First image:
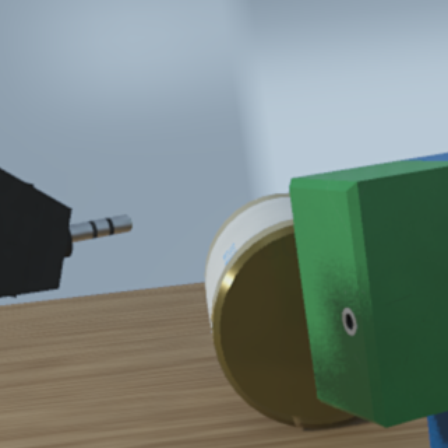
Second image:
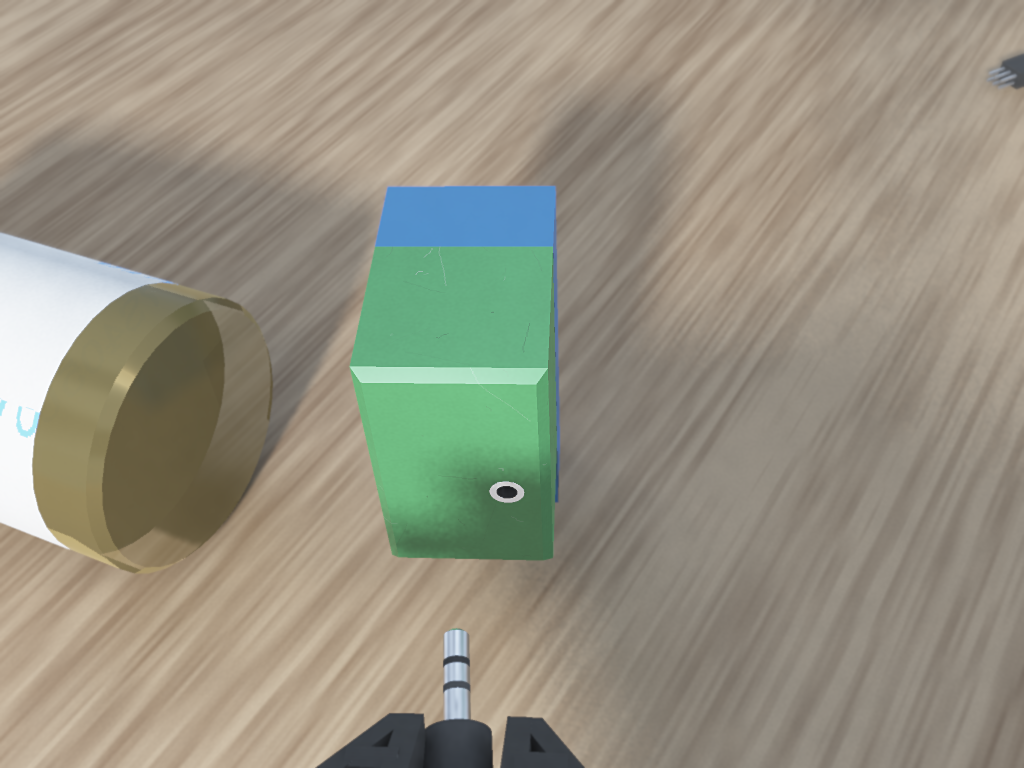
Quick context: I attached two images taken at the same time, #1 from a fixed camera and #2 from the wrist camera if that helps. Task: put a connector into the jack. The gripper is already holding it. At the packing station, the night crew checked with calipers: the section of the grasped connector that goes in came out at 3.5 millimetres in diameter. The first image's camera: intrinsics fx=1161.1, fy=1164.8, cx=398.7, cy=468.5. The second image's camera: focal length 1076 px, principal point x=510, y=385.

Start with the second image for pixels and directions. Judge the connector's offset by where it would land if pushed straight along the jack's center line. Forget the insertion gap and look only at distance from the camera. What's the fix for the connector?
Move it away from the camera.
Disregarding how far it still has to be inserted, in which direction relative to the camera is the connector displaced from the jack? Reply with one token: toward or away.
toward
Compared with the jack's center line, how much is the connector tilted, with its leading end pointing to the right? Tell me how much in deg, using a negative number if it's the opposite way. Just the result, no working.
-6
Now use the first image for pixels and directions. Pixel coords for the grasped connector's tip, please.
x=129, y=222
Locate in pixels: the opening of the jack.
x=349, y=321
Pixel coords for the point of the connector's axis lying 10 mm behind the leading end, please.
x=83, y=231
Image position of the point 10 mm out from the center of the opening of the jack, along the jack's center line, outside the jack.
x=309, y=330
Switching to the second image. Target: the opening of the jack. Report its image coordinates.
x=506, y=492
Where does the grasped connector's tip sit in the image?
x=456, y=632
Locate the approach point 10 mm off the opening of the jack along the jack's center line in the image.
x=503, y=538
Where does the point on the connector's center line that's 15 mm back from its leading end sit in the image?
x=457, y=741
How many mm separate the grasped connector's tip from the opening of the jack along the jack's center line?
44.9 mm
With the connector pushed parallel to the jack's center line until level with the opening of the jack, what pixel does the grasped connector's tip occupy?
x=480, y=383
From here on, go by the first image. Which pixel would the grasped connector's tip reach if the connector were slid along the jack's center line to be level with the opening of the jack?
x=326, y=189
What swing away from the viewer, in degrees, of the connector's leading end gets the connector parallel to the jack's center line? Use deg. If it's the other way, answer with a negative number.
-5
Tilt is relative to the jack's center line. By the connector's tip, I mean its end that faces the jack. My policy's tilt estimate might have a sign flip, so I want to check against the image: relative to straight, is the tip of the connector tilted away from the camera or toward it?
The tip is tilted away from the camera.
